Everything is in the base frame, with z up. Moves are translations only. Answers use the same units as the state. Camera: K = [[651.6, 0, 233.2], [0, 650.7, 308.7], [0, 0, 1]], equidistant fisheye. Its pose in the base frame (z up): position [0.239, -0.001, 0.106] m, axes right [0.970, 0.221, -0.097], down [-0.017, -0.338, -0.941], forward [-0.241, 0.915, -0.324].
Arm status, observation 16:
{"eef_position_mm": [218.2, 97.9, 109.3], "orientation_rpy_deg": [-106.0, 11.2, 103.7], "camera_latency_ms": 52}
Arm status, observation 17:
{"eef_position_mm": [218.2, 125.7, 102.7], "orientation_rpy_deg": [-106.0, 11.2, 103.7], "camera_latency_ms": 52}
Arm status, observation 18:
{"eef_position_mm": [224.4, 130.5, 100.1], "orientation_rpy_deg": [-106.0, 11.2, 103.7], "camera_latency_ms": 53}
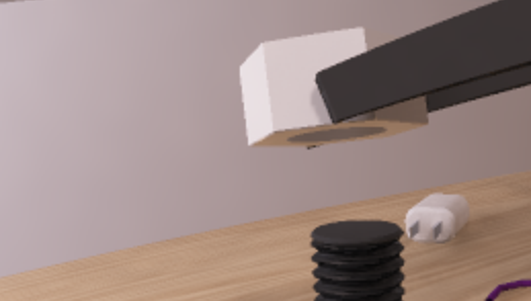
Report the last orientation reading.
[-106.0, 11.2, 103.7]
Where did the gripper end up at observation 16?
[218.2, 97.9, 109.3]
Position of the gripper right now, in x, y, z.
[224.4, 130.5, 100.1]
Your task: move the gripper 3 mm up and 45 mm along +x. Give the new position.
[269.4, 130.5, 103.1]
